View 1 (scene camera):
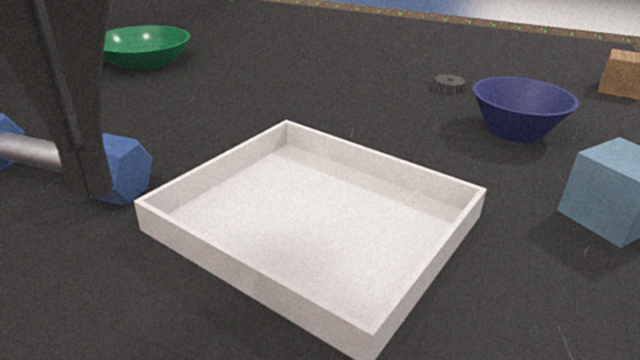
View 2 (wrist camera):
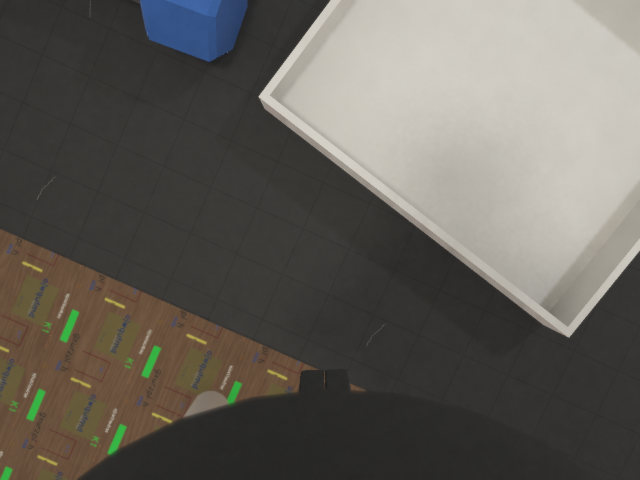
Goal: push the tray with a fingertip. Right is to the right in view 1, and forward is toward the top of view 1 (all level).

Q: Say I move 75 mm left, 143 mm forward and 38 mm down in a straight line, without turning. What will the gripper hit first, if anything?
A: Nothing
